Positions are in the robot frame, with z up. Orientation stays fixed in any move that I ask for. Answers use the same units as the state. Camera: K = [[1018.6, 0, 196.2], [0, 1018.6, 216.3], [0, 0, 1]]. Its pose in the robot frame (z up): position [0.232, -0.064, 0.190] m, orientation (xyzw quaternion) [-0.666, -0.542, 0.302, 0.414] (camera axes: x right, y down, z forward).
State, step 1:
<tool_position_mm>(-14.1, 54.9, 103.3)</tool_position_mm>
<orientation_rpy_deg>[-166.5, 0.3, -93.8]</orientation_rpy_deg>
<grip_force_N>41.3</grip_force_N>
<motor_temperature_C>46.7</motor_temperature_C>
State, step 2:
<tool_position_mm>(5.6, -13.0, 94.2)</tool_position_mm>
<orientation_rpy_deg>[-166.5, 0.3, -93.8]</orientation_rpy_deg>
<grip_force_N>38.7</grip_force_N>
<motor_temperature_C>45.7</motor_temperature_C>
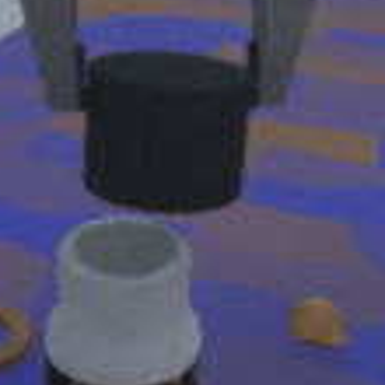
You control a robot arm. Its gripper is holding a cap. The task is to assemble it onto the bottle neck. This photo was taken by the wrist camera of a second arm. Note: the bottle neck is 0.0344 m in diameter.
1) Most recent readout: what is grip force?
38.7 N
